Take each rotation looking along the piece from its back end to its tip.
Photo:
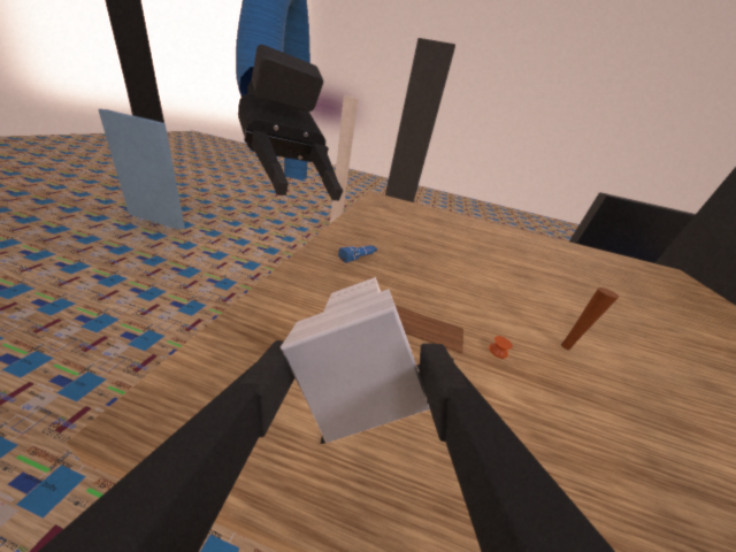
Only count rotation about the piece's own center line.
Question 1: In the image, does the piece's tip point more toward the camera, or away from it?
Away

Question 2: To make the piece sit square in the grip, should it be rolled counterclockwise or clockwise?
Clockwise

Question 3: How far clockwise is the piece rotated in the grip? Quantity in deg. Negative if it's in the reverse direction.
-21
